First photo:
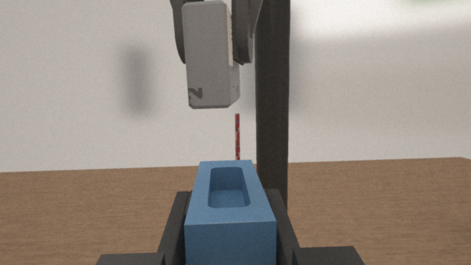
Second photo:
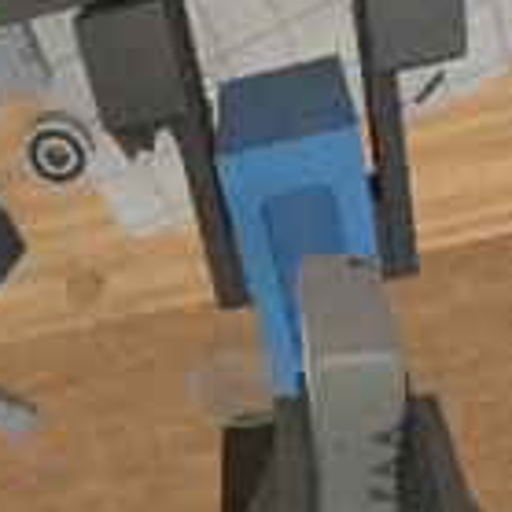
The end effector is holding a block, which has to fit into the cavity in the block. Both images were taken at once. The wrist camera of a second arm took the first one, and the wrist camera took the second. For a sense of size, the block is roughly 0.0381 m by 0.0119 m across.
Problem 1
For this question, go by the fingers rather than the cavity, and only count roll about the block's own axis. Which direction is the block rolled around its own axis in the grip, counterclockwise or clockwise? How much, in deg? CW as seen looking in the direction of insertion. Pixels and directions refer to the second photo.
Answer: counterclockwise, 3°
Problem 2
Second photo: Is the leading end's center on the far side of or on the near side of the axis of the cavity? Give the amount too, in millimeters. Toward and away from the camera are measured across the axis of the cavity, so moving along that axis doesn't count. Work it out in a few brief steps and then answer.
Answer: The second photo: leading end at [337, 357], cavity at [316, 285]
The first photo: leading end at [219, 103], cavity at [227, 183]
Let g be the gap along the axis, d the offset away from the second photo's camera, and s the offset to the right in the second photo
s ≈ 2.0 mm
In the second photo it looks 11.7 mm out along the axis: 0.51 g + 0.86 d - 0.01 s = 11.7
In the first photo it looks 26.6 mm out along the axis: 0.93 g + 0.36 d + 0.02 s = 26.6
Solving: g = 30.2 mm, d = -4.3 mm
Final answer: near side, 4.3 mm
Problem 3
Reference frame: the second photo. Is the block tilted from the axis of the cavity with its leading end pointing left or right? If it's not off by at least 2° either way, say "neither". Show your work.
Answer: Leading end at [337, 357]
20 mm back along its center line: [352, 438]
If it were straight, that would be at [349, 439]
The difference has a component of 3.3 px right
At about 7.12 px/mm, that's 3.3 / 7.12 = 0.5 mm
Its tail end leans asin(0.5 / 20) = 1° that way, so its leading end points left
Final answer: neither
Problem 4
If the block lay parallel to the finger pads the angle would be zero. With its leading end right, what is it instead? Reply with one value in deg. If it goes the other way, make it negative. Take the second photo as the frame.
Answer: -1
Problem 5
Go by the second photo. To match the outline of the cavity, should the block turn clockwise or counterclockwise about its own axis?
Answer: counterclockwise
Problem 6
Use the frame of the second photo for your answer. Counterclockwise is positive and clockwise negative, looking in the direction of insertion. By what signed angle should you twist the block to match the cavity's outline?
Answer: +9°
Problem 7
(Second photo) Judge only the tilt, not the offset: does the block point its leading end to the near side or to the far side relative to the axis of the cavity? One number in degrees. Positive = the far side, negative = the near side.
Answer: 0
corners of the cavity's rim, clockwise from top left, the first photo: [211, 167], [241, 166], [251, 206], [206, 208]
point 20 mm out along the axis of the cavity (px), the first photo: [226, 130]
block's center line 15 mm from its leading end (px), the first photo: [216, 57]
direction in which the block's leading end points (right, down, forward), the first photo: [0.04, 0.98, 0.18]
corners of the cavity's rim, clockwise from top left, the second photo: [258, 197], [333, 180], [367, 362], [301, 375]
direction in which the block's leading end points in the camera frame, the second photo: [-0.02, -0.64, 0.77]
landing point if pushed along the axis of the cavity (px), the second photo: [324, 264]
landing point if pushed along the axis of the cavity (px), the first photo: [221, 188]
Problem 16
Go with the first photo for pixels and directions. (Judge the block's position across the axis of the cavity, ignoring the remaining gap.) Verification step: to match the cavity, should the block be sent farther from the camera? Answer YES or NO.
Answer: YES
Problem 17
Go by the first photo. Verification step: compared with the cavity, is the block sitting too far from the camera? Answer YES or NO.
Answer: NO
